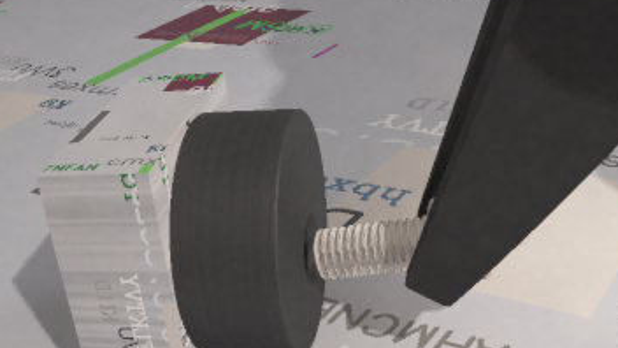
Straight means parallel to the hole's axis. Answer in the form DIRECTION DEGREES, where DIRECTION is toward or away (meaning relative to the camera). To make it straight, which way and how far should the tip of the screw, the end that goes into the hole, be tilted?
toward 10
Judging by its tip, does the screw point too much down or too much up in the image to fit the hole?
down
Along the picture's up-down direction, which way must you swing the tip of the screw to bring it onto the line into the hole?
Upward
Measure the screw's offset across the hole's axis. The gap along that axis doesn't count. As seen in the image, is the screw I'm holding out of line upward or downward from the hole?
downward
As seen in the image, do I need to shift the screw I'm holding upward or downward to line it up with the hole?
upward
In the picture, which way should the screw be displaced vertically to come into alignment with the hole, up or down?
Up
